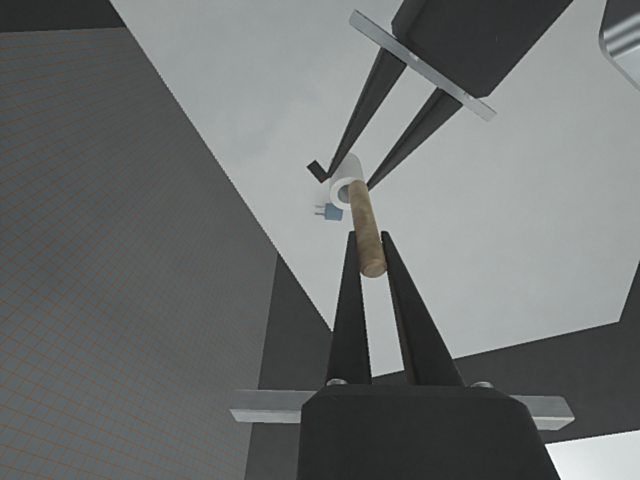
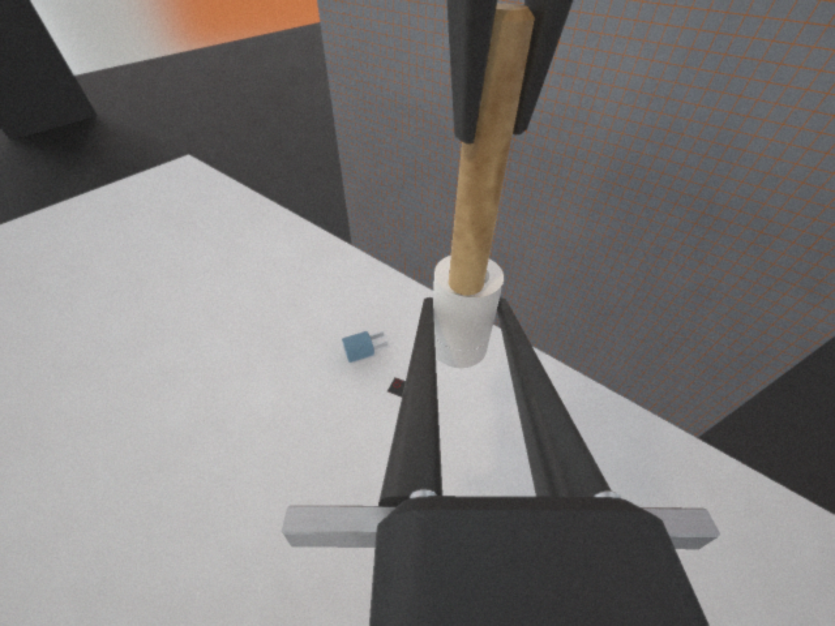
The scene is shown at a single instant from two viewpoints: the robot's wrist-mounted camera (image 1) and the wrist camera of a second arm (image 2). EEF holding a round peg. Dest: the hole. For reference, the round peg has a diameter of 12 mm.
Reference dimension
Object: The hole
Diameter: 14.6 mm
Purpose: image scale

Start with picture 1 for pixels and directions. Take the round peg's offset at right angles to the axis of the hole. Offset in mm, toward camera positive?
4.1 mm

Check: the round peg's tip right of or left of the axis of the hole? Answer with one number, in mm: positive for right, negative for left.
6.2

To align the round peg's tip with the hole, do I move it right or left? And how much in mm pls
left, 6.2 mm
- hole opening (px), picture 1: [348, 194]
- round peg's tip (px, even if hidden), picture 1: [357, 187]
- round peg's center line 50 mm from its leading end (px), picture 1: [367, 236]
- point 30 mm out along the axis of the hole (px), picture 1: [352, 221]
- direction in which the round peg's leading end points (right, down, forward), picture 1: [0.00, -0.64, 0.77]
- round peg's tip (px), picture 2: [465, 286]
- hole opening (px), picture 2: [469, 273]
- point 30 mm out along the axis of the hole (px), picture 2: [480, 196]
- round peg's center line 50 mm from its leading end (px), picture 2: [487, 134]
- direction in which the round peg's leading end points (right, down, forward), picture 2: [-0.02, 0.70, 0.71]
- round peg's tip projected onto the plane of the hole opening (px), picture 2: [465, 287]
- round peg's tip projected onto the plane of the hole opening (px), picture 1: [357, 186]
